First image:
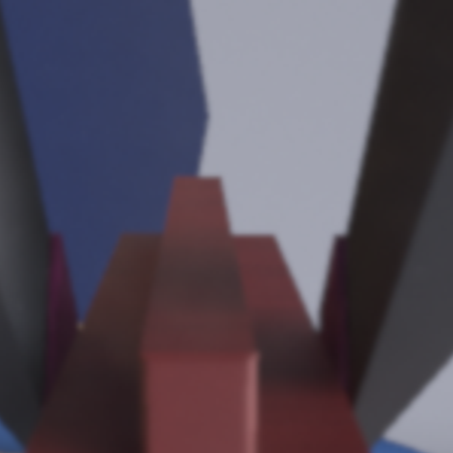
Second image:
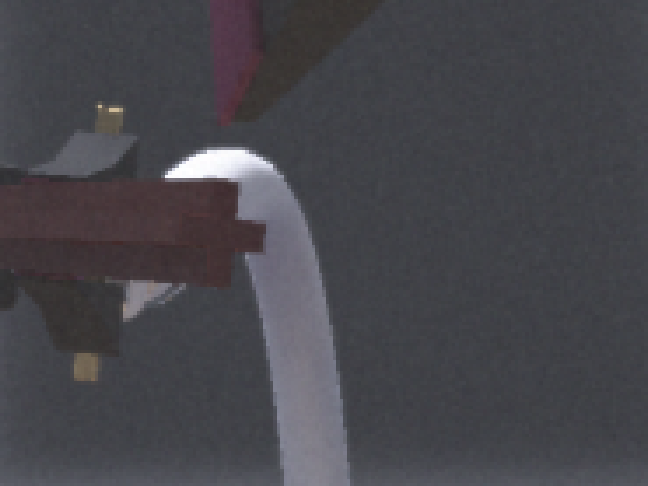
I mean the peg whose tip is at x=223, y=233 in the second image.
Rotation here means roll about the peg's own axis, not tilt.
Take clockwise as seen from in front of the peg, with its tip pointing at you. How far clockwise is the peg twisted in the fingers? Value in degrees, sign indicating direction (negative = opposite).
0

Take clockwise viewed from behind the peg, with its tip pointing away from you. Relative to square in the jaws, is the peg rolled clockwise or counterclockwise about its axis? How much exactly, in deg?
0°

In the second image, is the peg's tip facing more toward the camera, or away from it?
Toward
